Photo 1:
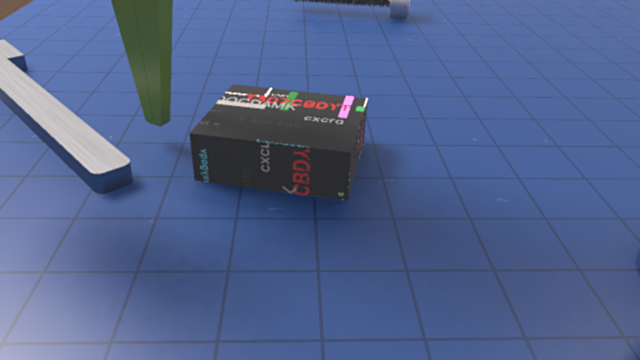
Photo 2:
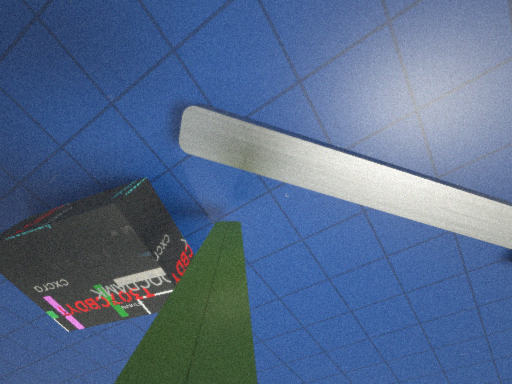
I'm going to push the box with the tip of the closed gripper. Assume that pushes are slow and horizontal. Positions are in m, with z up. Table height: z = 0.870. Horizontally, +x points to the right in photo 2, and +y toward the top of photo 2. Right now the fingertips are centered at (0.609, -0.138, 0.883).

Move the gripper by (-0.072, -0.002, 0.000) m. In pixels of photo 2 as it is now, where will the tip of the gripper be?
(97, 226)

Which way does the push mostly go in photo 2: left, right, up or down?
left

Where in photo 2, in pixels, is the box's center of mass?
(104, 259)

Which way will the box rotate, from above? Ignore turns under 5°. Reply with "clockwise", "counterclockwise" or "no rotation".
counterclockwise

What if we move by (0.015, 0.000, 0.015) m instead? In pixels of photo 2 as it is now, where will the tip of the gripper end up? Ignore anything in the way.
(256, 245)

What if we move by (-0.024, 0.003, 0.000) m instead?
(183, 219)
